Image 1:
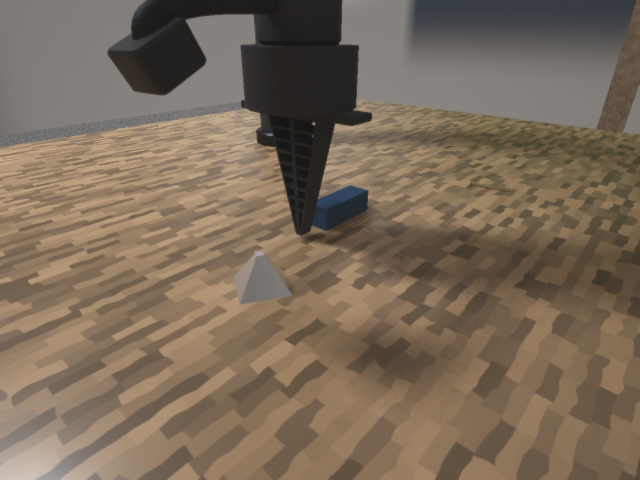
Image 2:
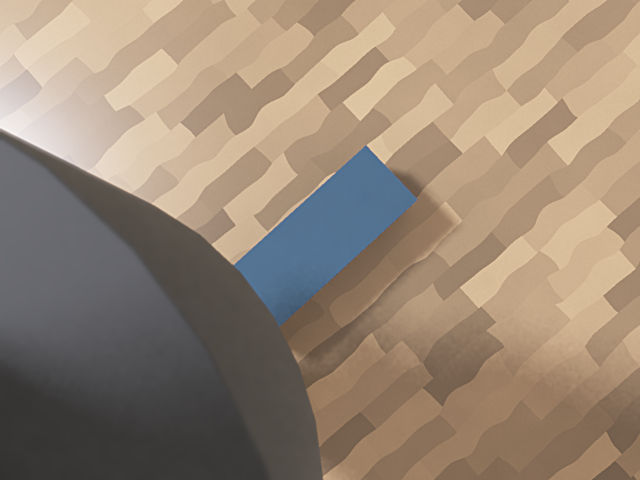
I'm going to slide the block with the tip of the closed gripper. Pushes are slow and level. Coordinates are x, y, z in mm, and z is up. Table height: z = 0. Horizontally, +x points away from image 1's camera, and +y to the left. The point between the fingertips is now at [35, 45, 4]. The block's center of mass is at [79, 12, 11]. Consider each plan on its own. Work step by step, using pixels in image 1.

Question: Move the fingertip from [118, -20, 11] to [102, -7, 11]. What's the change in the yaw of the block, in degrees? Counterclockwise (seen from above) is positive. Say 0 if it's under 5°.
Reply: Center of mass: [339, 206]
Path: [367, 192] to [356, 197]
The line of the push goes through the center of mass.
That leaves almost no lever to turn it.
Answer: 0

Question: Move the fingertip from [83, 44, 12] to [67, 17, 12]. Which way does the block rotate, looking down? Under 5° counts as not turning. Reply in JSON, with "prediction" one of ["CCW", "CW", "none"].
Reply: Center of mass: [339, 206]
Path: [305, 203] to [333, 210]
Looking along the push, its line passes 13 mm right of the center of mass.
Pushing on the right turns it counterclockwise.
Answer: {"prediction": "CCW"}

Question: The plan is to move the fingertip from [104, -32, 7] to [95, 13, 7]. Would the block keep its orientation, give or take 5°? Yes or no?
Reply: Center of mass: [339, 206]
Path: [379, 201] to [337, 204]
Looking along the push, its line passes 16 mm right of the center of mass.
Pushing on the right turns it counterclockwise.
Answer: No

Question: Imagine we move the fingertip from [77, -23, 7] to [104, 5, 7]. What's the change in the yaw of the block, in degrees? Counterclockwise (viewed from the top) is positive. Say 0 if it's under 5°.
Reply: Center of mass: [339, 206]
Path: [374, 211] to [344, 200]
Looking along the push, its line passes 23 mm right of the center of mass.
Pushing on the right turns it counterclockwise.
Answer: 42

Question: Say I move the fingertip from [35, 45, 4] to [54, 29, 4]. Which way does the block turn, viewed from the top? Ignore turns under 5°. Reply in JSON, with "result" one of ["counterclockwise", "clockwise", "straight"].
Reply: Center of mass: [339, 206]
Path: [303, 232] to [321, 223]
Looking along the push, its line passes 3 mm right of the center of mass.
That leaves almost no lever to turn it.
Answer: {"result": "straight"}
